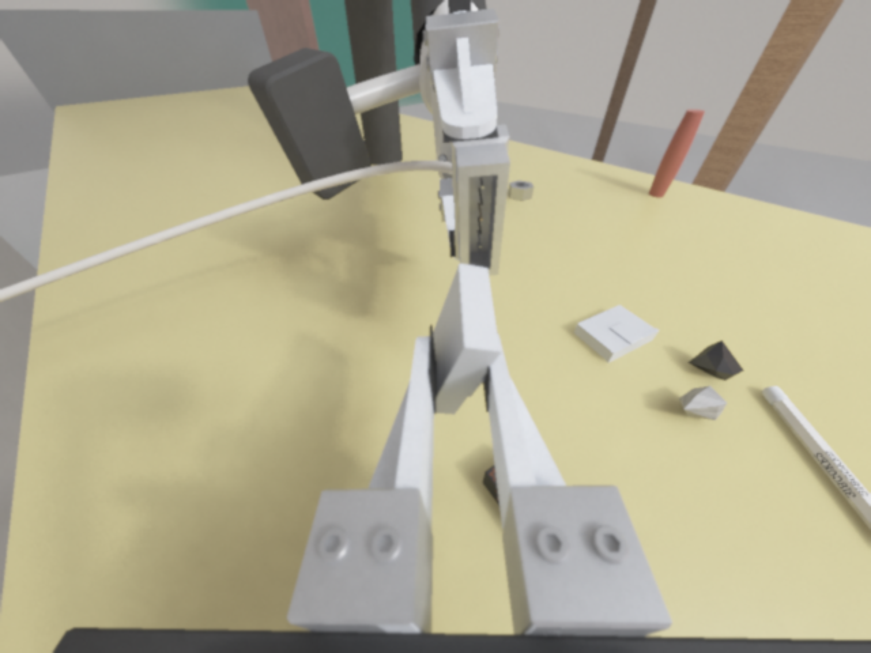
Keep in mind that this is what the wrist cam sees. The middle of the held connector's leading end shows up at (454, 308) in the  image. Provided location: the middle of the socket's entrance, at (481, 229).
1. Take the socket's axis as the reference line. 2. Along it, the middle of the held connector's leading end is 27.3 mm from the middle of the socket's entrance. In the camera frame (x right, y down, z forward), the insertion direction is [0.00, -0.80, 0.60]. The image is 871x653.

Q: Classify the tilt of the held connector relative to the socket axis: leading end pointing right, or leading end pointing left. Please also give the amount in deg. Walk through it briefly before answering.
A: Leading end at (454, 308)
20 mm back along its center line: (457, 359)
If it were straight, that would be at (457, 359)
The difference has a component of 0.0 px right
At about 3.37 px/mm, that's 0.0 / 3.37 = 0.0 mm
Its back end leans asin(0.0 / 20) = 0° that way
Answer: 0 degrees

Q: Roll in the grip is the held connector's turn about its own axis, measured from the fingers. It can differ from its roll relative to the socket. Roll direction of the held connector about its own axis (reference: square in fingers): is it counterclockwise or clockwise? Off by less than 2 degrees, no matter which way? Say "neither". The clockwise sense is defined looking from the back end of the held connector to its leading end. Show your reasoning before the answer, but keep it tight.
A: Across its leading end, its midline runs from (442, 306) to (466, 309)
Square in the fingers, that would run from (442, 308) to (467, 307)
So it's rolled about 18° clockwise
Answer: Clockwise

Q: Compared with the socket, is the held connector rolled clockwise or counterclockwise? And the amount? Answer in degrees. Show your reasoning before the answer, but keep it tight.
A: Across its leading end, its midline runs from (442, 306) to (466, 309)
Matched to the socket, that would run from (442, 308) to (467, 307)
So it's rolled about 18° clockwise
Answer: 18 degrees clockwise

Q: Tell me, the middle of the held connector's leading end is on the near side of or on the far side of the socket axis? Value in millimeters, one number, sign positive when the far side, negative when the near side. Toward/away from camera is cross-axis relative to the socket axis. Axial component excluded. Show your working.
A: Leading end at (454, 308), socket at (481, 229)
Gap along the axis ≈ 27.3 mm
Pushed straight in, it lands at (452, 253)
Its miss has a component of 20.5 px to the far side
Scale that way ≈ 2.17 px/mm
Offset = 20.5 / 2.17 = 9.4 mm
Answer: +9.4
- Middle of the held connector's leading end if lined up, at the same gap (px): (489, 284)
